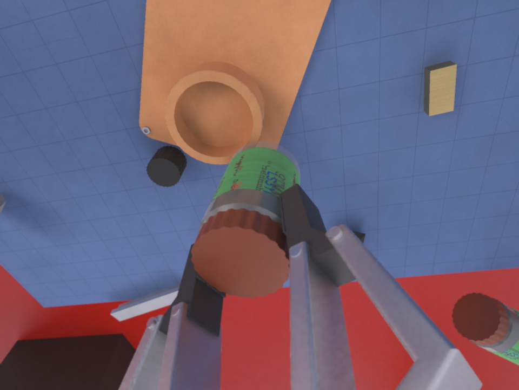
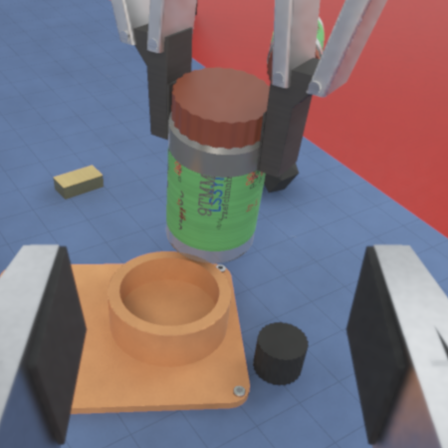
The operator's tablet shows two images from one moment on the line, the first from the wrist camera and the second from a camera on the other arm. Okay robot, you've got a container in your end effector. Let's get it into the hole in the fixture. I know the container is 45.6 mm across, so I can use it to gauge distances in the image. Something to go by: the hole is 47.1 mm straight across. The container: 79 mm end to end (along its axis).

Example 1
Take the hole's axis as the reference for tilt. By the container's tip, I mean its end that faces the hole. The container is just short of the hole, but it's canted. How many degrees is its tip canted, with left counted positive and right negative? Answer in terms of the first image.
-5°

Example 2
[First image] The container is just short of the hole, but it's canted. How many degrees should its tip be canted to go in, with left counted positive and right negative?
+5°

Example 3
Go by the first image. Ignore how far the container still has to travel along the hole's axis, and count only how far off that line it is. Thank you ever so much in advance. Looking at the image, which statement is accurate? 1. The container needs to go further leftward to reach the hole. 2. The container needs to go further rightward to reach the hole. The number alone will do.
1

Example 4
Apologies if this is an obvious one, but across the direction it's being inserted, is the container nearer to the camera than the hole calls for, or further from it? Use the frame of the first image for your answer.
further
